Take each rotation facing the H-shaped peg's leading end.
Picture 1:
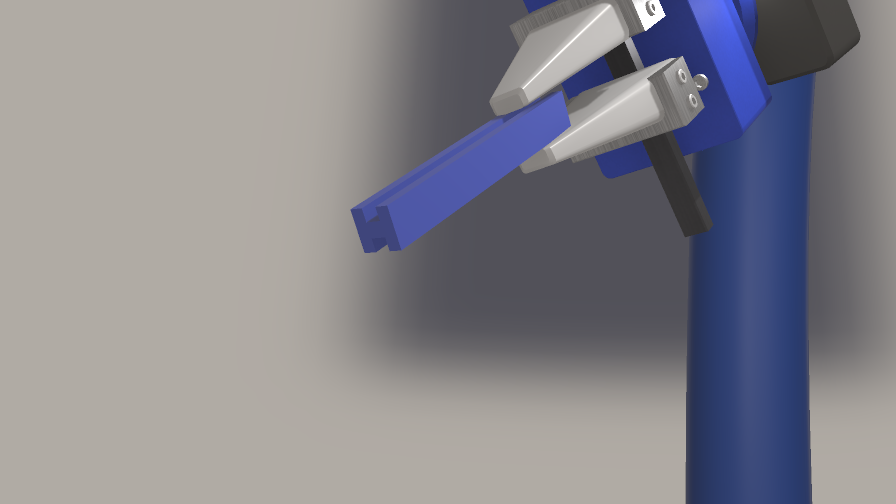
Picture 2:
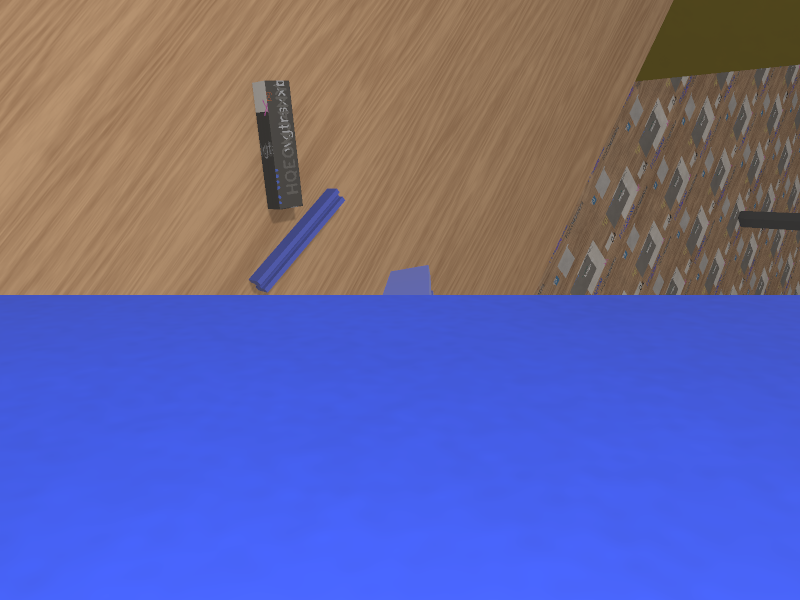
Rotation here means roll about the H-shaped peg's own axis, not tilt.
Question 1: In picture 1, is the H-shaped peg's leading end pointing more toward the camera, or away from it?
Toward

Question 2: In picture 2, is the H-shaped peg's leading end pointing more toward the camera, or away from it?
Away

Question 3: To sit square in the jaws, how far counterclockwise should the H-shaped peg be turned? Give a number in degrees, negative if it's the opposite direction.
10

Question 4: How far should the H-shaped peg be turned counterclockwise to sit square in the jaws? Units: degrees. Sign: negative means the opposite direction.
10
